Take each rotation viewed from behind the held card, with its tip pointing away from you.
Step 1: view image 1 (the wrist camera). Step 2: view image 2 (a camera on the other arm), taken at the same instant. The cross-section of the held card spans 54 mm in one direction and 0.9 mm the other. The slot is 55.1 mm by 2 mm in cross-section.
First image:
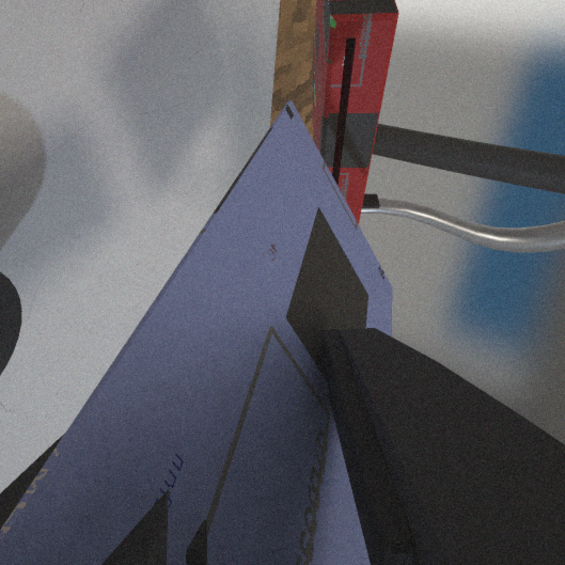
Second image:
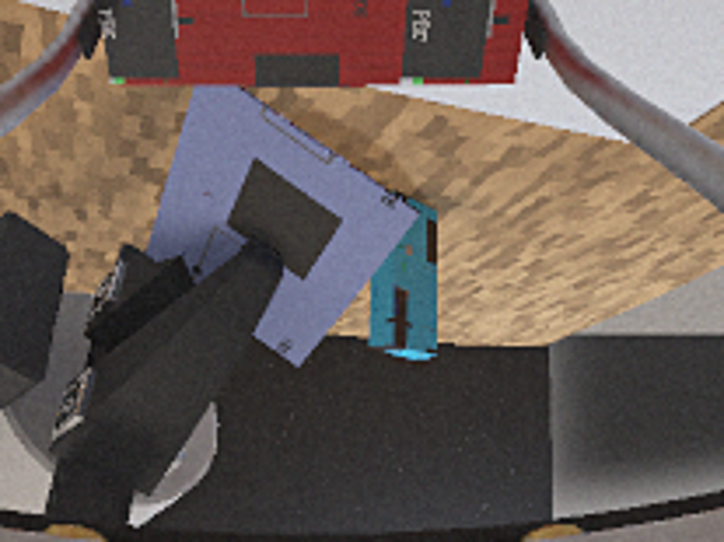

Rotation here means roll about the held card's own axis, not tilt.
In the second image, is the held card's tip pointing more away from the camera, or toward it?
toward

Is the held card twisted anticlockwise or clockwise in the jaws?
anticlockwise

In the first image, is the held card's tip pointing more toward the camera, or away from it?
away

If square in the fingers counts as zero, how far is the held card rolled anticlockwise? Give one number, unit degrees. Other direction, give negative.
26
